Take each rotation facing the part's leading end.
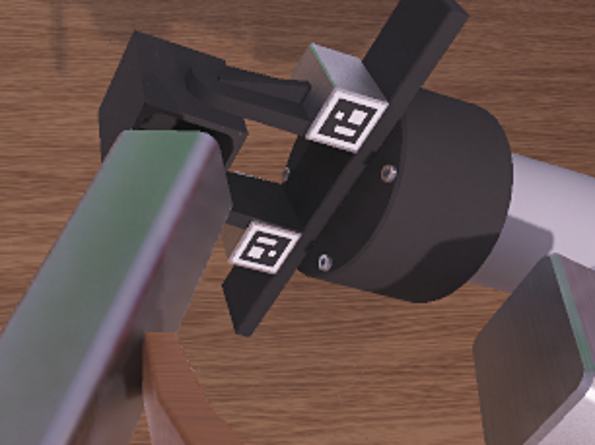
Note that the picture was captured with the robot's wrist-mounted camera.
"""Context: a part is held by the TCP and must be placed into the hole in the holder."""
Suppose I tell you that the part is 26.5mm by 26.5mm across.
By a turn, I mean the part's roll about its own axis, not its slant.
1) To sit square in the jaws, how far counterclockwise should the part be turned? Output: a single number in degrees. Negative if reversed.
19

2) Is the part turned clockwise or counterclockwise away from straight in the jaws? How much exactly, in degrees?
19° clockwise
